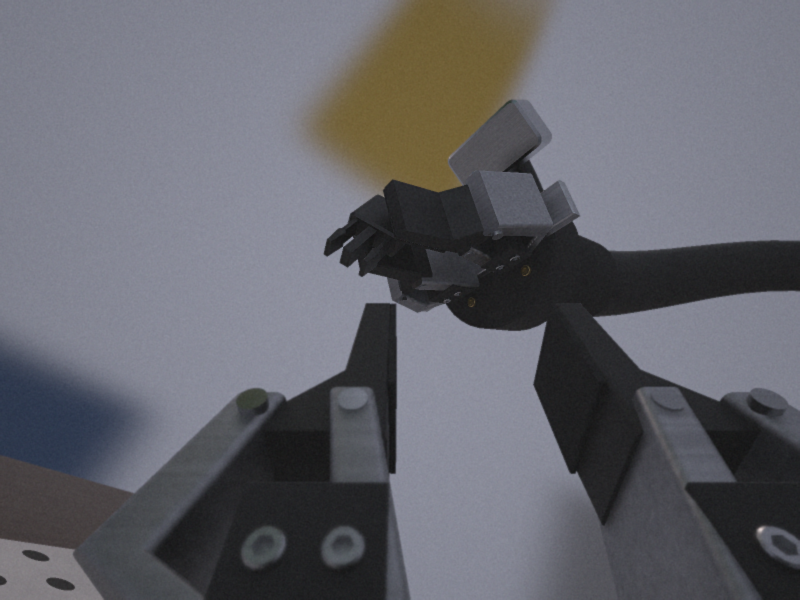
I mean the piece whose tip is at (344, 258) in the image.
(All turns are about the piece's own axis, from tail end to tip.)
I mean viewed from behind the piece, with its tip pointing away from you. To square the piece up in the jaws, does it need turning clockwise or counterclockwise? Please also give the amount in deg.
24° counterclockwise
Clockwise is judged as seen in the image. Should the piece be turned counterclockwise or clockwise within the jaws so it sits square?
clockwise
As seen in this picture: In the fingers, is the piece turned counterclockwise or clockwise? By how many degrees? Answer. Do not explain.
24° counterclockwise
